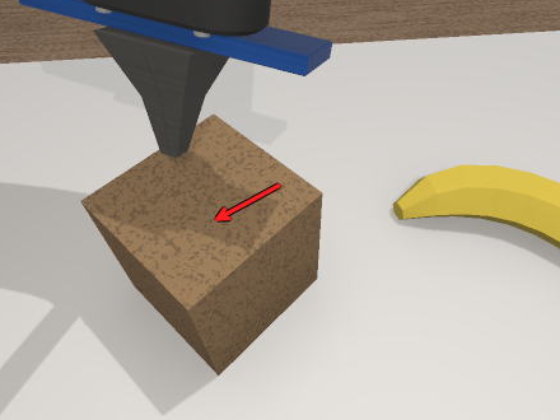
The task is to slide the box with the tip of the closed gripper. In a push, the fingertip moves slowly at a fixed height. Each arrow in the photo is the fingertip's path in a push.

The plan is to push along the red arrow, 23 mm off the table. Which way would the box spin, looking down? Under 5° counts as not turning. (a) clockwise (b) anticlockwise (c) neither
b
